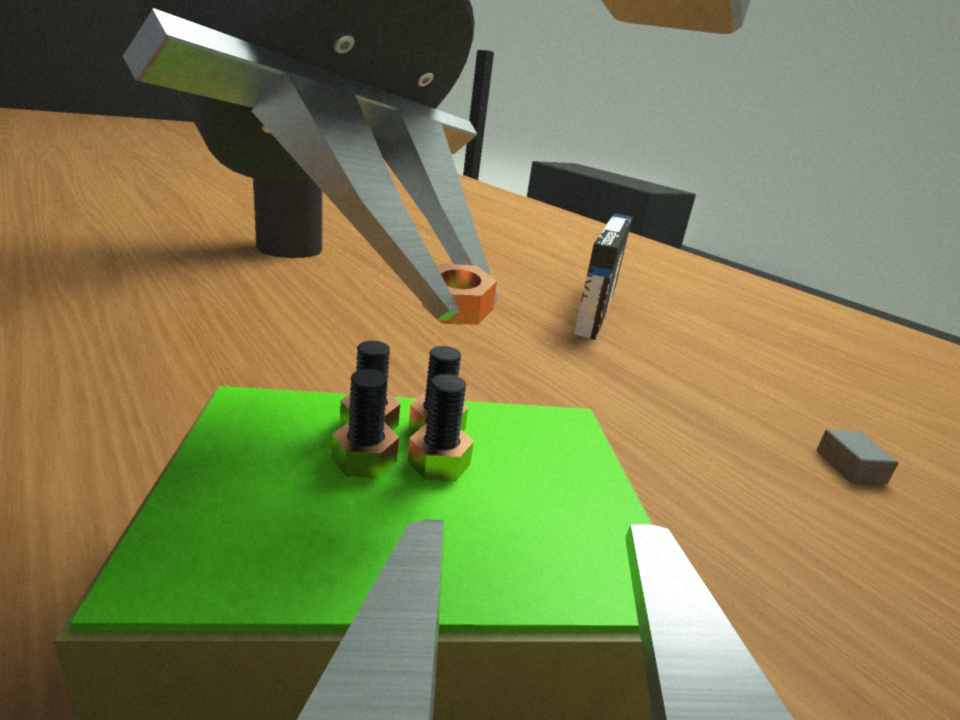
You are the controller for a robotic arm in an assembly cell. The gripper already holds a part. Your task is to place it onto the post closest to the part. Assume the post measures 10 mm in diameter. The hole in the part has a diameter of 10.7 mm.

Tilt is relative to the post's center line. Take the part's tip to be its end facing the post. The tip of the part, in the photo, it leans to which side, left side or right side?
right

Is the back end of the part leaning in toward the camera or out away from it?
toward

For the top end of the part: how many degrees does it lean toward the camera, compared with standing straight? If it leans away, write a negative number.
+10°

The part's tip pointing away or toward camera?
away
